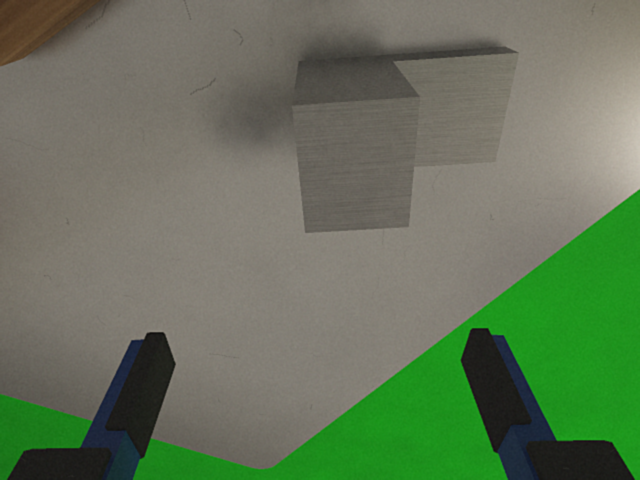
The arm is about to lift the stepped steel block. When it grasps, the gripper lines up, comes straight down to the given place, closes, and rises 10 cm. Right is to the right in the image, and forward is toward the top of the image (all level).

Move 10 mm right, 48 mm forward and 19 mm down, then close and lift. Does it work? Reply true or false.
false
